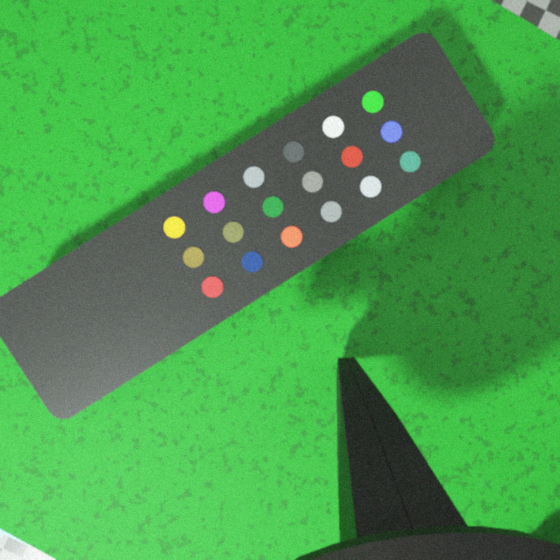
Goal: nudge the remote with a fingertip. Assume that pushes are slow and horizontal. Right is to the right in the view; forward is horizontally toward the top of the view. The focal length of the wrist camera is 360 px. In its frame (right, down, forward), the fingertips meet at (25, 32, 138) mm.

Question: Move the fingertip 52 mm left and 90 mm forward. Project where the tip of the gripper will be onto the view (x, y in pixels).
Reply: (209, 125)

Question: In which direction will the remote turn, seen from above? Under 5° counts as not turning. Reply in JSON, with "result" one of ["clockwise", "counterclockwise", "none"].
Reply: {"result": "counterclockwise"}
